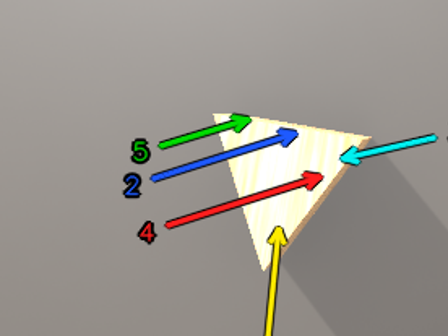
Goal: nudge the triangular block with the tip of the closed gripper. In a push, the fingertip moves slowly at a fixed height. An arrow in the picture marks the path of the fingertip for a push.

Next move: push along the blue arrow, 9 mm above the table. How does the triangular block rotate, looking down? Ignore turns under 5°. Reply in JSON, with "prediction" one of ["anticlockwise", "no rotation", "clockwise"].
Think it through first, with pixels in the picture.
The push goes from (153, 178) to (294, 133).
In the picture, it goes mostly right.
The center of mass is at (287, 172).
The push's line passes above the center of mass.
Pushing right, above the center of mass, turns it clockwise.
Answer: {"prediction": "clockwise"}
